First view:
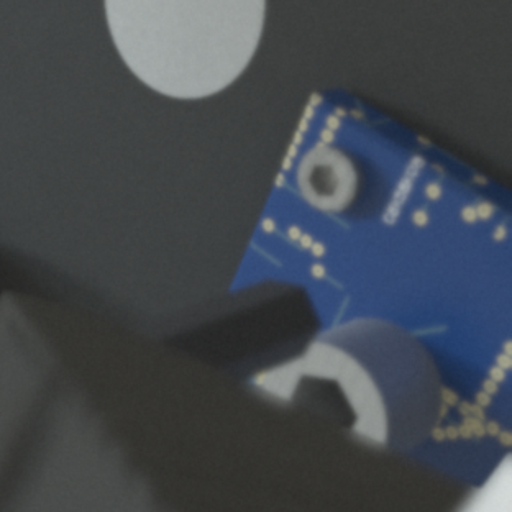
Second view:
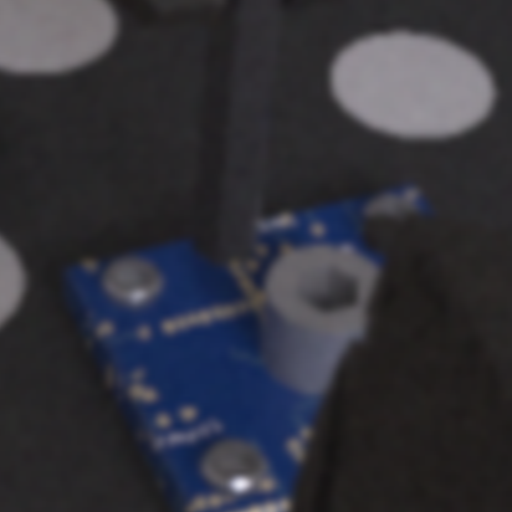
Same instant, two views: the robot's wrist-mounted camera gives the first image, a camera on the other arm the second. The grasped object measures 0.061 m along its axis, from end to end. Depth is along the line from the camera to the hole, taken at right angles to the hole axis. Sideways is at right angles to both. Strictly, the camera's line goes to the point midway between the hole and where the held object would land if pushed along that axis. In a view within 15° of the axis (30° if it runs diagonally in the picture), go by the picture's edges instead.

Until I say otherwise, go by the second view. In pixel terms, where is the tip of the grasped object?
(223, 246)
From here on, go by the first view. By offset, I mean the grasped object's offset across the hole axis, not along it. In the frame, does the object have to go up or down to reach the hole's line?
It has to go down in the frame.
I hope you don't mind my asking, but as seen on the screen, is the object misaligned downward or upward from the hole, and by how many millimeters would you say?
Upward, 8 mm
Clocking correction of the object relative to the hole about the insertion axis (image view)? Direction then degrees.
CCW 6 deg
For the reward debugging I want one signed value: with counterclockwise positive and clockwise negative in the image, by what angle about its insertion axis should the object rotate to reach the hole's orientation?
6°
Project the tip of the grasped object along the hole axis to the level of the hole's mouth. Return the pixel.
(366, 285)
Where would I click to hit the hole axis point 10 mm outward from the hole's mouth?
(251, 444)
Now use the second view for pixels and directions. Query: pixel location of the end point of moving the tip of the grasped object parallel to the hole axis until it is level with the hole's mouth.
(216, 327)
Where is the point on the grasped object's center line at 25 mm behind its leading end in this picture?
(242, 40)
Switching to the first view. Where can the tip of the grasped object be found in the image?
(289, 316)
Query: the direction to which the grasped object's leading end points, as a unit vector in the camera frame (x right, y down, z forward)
[0.77, -0.19, 0.61]
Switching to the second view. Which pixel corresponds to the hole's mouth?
(327, 288)
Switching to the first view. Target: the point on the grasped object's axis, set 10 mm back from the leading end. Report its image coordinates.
(209, 347)
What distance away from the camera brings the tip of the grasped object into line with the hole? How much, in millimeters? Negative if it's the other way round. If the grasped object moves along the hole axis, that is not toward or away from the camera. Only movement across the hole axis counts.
+10
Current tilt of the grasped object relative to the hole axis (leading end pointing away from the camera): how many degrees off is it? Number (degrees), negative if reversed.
0
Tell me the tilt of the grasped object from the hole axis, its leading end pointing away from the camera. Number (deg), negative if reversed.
0
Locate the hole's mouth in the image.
(321, 411)
